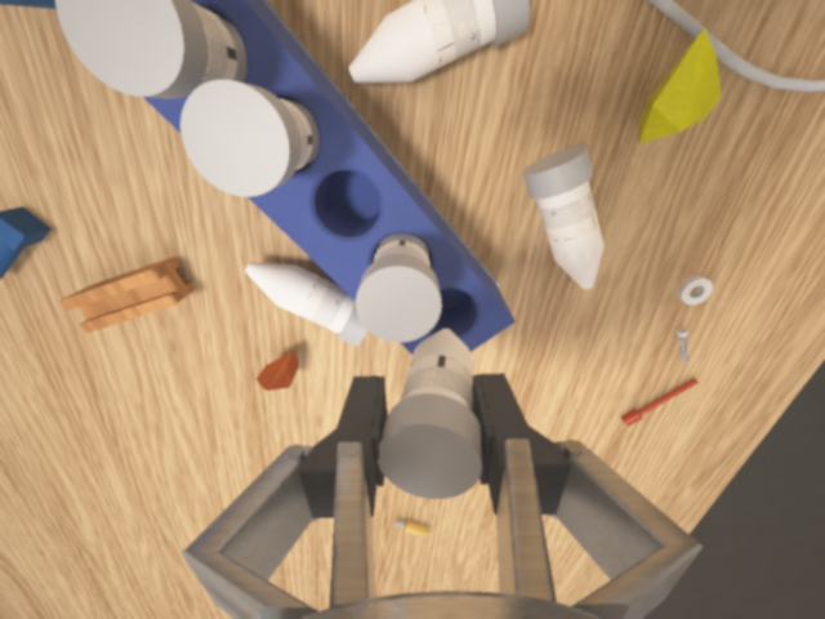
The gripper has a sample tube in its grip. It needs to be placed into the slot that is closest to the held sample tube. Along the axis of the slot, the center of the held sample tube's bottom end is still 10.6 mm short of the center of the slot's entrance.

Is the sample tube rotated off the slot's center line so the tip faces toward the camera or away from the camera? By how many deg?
Away, 3°

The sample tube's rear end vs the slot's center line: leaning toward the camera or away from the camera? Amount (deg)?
Toward, 3°

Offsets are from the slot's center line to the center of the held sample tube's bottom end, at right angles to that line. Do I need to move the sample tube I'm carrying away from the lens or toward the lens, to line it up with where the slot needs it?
I need to move it toward the lens.

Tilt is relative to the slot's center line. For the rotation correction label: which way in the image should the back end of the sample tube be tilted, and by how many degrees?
Right, 8°
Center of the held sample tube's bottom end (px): [446, 334]
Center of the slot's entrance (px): [449, 315]
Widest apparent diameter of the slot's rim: 57 px
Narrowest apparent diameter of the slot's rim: 50 px
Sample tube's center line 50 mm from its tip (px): [436, 402]
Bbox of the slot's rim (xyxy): [420, 289, 477, 340]
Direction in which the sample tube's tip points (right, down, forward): [0.15, -0.44, 0.88]
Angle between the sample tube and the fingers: 10°
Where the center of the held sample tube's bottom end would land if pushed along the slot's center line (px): [444, 323]
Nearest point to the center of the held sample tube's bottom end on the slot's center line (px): [451, 326]
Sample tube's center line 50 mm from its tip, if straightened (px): [457, 406]
